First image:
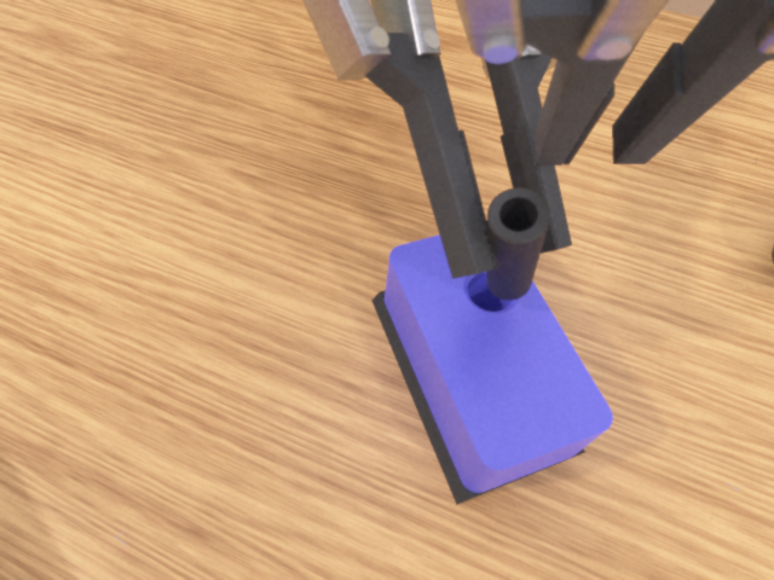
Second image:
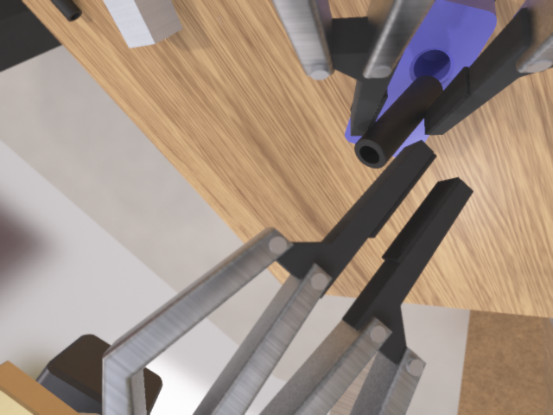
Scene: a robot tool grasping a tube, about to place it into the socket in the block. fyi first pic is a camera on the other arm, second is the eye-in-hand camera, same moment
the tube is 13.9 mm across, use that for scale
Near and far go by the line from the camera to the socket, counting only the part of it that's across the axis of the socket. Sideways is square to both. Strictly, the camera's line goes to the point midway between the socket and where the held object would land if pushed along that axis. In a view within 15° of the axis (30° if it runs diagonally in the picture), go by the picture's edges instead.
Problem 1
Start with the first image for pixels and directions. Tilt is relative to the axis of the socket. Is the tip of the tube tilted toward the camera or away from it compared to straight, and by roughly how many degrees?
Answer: Away from the camera, 20°
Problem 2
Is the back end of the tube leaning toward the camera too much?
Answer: Yes
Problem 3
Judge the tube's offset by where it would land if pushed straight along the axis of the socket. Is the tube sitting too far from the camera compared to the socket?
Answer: No
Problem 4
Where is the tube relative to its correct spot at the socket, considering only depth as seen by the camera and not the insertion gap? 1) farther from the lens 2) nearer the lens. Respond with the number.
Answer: 2
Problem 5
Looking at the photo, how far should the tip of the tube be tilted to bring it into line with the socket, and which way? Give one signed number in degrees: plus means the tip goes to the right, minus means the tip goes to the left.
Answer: -5°
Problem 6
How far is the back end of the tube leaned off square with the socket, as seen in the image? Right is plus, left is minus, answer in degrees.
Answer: -5°
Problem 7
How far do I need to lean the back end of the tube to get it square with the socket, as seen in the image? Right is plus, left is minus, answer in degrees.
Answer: 5°
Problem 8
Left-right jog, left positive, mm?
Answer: 3.6 mm
